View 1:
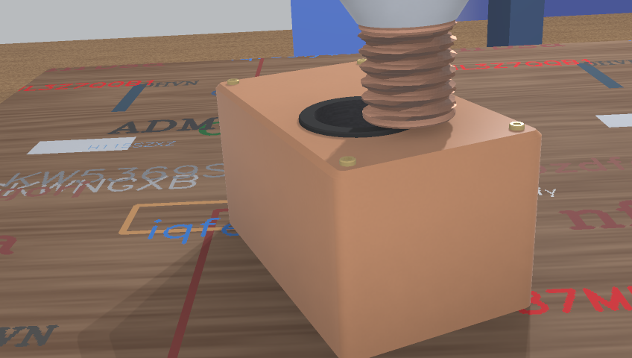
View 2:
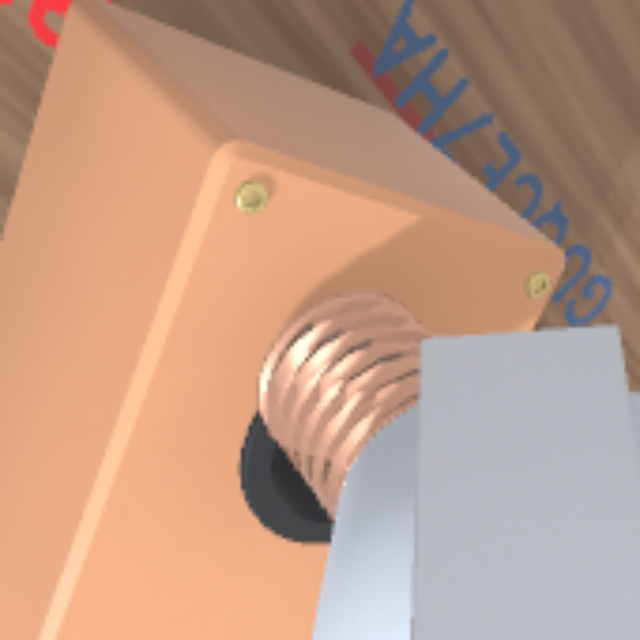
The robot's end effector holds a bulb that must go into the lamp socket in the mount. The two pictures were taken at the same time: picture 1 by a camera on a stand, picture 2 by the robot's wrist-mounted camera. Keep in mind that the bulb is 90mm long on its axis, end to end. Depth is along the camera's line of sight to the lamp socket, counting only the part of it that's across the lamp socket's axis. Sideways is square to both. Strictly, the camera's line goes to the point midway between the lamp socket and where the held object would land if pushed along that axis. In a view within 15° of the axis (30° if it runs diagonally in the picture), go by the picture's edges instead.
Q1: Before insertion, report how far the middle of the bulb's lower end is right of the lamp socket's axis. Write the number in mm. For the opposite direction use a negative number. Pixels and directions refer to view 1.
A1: 13.3
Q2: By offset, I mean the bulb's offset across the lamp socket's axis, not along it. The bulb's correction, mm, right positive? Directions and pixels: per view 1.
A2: -13.3 mm
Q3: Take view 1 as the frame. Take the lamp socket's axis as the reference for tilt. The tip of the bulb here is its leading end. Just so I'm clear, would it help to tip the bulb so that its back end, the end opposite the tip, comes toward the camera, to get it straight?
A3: Yes
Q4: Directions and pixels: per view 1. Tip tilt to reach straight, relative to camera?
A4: 2° away from the camera.
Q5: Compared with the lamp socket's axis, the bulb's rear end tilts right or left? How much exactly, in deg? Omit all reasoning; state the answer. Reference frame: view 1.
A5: left, 1°
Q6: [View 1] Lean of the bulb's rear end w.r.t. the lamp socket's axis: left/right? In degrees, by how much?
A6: left, 1°
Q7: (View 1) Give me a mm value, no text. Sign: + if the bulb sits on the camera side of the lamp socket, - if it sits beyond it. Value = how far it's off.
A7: 6.1
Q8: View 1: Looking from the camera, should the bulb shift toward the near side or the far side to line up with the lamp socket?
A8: Far side
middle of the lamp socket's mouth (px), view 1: (360, 112)
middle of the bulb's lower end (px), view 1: (408, 116)
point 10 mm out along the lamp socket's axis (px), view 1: (359, 78)
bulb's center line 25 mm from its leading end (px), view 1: (406, 23)
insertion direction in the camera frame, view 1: [0.05, 0.92, 0.38]
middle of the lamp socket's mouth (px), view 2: (353, 449)
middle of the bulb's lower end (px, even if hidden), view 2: (338, 371)
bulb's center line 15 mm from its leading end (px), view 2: (389, 432)
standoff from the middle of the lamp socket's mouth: 0.6 mm
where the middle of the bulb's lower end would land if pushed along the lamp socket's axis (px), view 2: (336, 368)
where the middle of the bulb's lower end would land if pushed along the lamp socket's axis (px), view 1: (408, 118)
